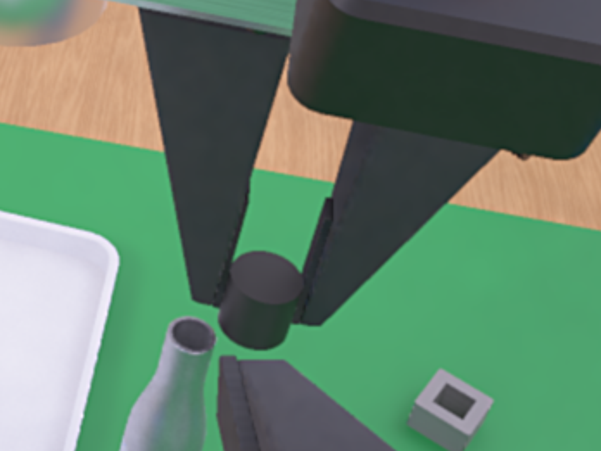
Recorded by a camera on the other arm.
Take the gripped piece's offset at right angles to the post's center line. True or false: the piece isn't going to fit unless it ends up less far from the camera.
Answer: True

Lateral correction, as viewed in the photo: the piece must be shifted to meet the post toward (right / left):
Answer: Left

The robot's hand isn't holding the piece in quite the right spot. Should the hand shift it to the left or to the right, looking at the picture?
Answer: It should shift it to the left.
